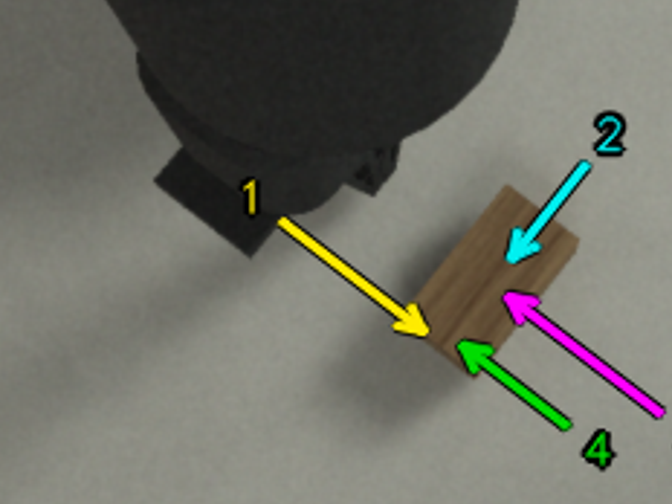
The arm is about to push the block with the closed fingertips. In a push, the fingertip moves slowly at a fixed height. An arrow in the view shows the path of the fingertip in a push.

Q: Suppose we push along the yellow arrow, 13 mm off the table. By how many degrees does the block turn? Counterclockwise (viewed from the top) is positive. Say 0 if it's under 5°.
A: 17
